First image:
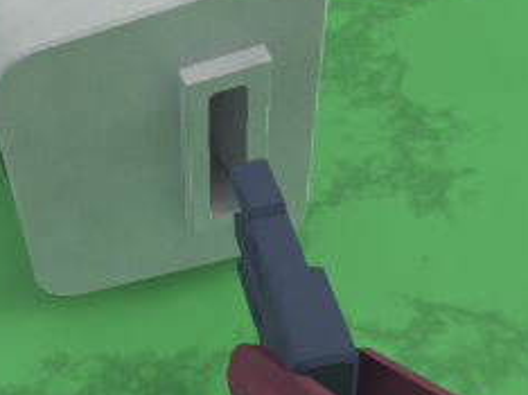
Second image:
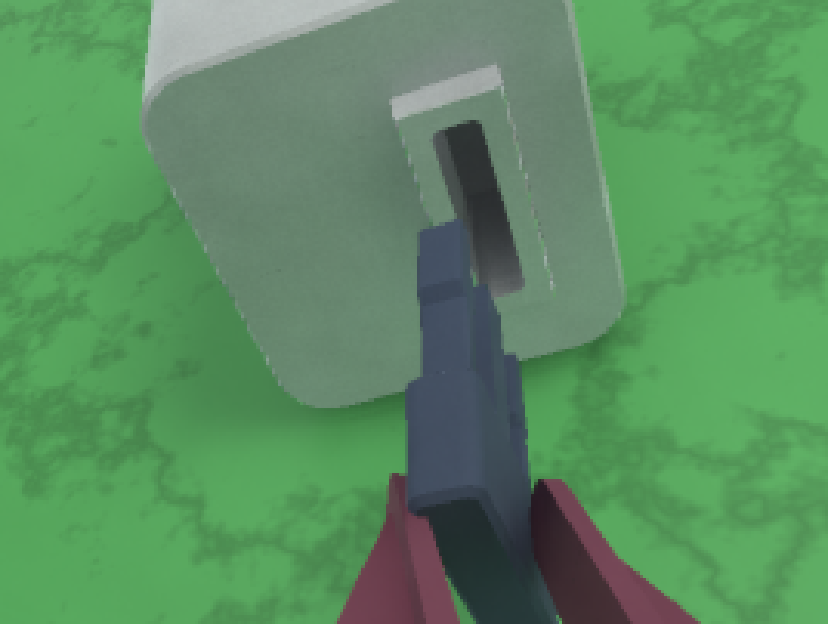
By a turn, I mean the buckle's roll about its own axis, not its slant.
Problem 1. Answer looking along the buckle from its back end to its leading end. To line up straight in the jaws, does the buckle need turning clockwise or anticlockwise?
clockwise

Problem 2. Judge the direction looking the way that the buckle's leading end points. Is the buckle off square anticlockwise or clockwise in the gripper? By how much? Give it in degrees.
25° anticlockwise

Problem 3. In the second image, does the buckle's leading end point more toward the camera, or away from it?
away

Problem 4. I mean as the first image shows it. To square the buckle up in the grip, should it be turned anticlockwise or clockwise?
clockwise
